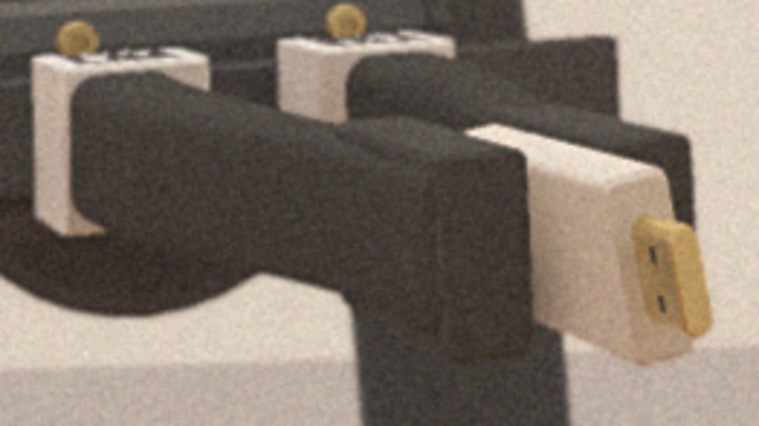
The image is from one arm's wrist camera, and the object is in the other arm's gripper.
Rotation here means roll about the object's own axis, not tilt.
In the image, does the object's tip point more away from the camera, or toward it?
Toward
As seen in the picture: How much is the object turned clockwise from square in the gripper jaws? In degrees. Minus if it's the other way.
-9
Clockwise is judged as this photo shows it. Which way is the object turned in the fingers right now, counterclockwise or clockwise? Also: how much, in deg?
Counterclockwise, 9 degrees
